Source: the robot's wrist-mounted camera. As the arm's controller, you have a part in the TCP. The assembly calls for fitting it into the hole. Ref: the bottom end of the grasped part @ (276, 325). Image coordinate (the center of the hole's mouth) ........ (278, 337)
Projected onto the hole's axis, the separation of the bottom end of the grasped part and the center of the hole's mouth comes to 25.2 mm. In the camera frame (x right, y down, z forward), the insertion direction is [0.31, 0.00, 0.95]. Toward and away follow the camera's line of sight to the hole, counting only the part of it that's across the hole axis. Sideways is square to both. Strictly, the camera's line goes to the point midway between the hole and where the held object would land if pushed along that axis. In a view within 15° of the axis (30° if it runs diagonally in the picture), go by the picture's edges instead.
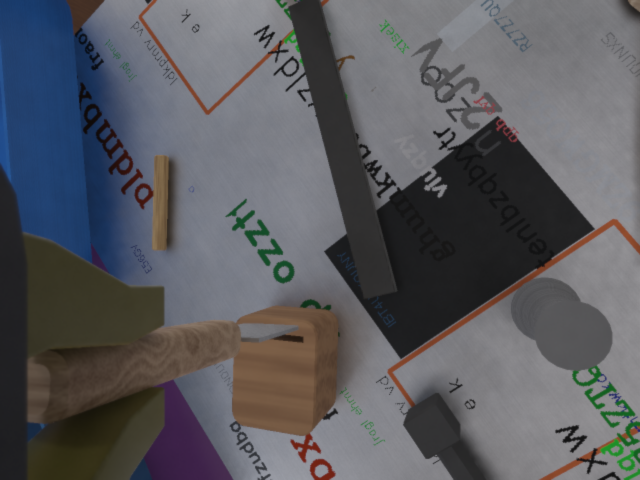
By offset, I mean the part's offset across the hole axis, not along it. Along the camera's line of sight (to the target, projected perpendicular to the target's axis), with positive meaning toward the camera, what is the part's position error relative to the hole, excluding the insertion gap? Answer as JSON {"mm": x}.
{"mm": 13.6}

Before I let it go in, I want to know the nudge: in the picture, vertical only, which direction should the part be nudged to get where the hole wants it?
Down

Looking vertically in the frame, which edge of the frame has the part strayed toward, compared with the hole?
The top edge

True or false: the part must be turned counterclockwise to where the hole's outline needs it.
False

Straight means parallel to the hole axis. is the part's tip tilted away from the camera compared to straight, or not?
yes

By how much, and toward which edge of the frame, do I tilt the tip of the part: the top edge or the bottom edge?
2.9° toward the top edge

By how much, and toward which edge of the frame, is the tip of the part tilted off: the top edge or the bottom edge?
2.9° toward the bottom edge

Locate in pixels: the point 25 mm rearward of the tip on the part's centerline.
(256, 330)

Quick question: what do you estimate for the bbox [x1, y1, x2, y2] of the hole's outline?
[253, 331, 303, 342]

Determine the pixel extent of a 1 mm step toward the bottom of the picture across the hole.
2.0

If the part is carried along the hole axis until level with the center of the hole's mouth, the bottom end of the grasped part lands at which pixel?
(296, 316)
